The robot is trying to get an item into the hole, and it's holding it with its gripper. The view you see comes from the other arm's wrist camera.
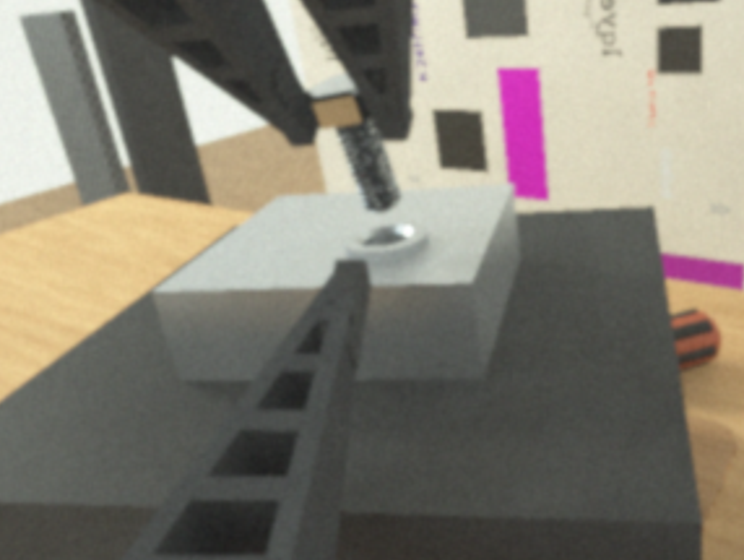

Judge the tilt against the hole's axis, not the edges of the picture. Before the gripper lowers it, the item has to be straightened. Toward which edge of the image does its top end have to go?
Right
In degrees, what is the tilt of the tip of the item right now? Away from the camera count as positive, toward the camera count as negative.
+7°
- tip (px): [383, 204]
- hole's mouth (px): [385, 235]
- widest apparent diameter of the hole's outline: 47 px
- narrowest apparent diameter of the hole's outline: 16 px
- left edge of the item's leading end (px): [364, 210]
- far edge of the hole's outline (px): [384, 228]
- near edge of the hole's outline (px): [386, 243]
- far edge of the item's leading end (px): [381, 196]
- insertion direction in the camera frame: [0.10, 0.91, 0.40]
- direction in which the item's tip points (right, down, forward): [0.22, 0.82, 0.52]
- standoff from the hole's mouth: 7.9 mm
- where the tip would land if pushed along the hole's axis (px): [388, 235]
